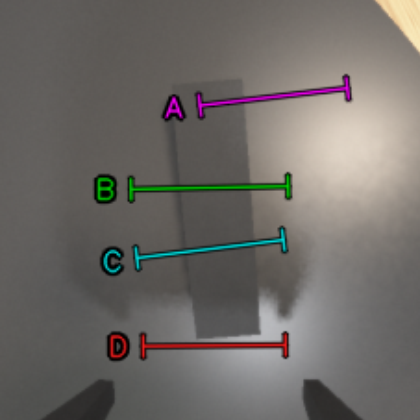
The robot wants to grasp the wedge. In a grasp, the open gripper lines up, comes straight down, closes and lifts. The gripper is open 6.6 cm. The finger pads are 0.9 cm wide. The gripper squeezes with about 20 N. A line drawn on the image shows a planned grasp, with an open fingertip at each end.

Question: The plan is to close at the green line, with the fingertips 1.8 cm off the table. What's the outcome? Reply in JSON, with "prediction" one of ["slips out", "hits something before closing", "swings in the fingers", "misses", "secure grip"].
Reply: {"prediction": "misses"}
